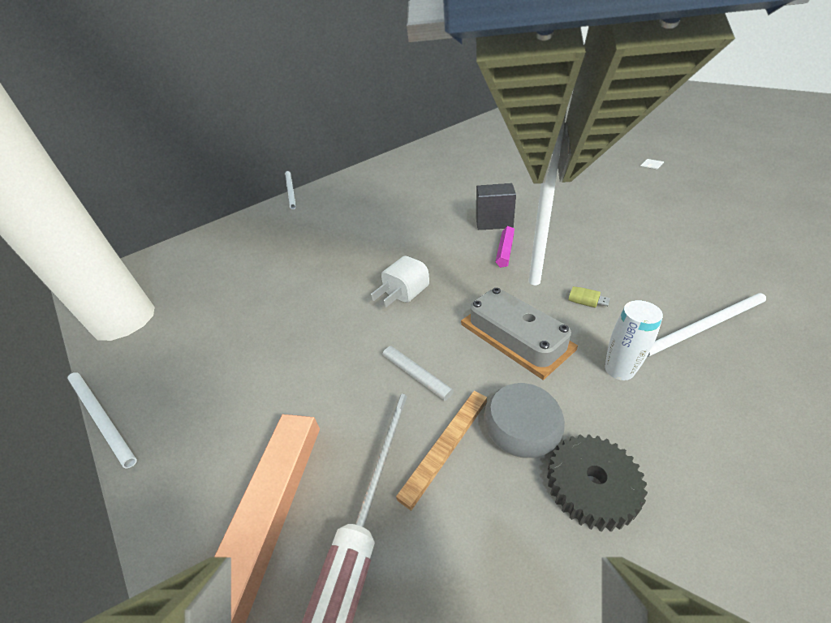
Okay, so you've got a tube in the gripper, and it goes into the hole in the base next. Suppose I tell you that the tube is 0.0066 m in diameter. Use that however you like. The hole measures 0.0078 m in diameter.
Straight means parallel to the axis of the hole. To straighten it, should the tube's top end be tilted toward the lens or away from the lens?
Toward the lens, 1.5 degrees.

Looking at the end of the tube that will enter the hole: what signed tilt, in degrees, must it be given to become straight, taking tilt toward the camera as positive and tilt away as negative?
-1.5°

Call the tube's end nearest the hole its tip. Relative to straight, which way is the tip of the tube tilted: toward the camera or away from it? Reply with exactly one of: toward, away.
toward
